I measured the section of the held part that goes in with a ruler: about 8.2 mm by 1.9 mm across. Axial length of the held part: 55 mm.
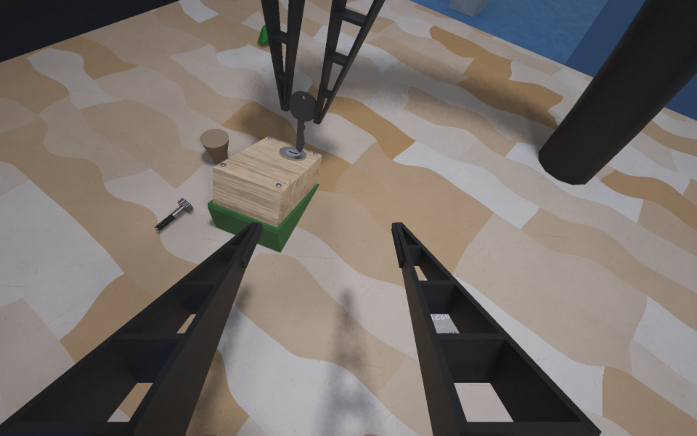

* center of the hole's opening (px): (293, 152)
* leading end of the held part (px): (300, 151)
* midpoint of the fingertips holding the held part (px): (301, 116)
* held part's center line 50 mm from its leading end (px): (303, 98)
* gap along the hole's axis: 1.3 mm
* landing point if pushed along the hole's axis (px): (300, 153)
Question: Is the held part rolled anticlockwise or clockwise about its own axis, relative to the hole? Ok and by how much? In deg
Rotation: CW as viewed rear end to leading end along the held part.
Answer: Can't tell exactly from this view: somewhere between 43° clockwise and 10° anticlockwise. A closer look or another angle would help.
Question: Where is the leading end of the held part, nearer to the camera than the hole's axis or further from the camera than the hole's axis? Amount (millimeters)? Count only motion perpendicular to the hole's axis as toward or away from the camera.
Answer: Hard to tell from this view: somewhere between 1.0 mm nearer and 9.0 mm further. I'd look again from closer, or from another side.
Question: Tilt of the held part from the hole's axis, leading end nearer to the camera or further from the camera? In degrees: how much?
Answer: further, 2°
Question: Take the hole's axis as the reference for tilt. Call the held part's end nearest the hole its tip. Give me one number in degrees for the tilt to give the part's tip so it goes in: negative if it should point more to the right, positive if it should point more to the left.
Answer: +5°
